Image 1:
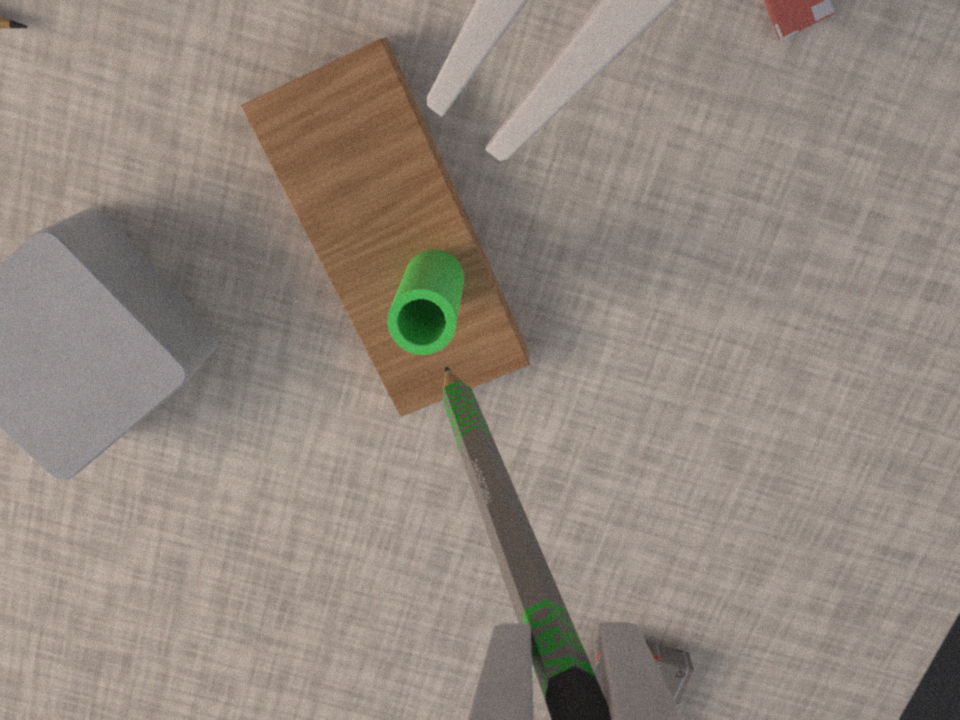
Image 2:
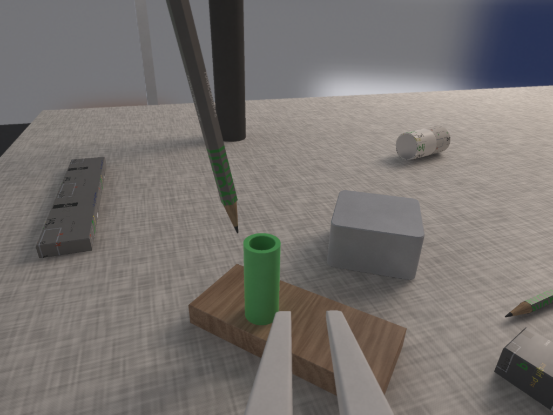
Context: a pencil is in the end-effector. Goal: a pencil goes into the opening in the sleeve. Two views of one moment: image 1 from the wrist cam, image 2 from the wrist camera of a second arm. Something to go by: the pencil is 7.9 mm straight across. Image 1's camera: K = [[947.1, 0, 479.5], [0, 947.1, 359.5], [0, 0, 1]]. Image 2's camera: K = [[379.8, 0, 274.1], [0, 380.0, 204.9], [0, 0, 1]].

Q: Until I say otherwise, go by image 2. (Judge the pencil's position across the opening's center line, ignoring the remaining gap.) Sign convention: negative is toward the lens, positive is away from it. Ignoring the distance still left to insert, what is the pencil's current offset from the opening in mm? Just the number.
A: 7
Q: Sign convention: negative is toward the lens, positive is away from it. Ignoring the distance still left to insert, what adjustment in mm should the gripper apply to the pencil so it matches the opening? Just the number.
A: -7
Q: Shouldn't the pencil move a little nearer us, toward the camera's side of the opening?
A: Yes
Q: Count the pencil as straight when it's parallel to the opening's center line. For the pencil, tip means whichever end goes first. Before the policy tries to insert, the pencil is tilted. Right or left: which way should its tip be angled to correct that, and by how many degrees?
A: Left, 10 degrees
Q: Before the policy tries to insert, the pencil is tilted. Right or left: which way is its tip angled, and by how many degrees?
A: Right, 10 degrees
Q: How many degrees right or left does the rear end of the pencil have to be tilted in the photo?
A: 10° right.
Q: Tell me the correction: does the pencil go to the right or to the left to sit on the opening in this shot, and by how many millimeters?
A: To the right, 12 millimeters
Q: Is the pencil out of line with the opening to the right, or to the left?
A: left
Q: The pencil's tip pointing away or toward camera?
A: away
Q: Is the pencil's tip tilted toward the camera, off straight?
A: No.
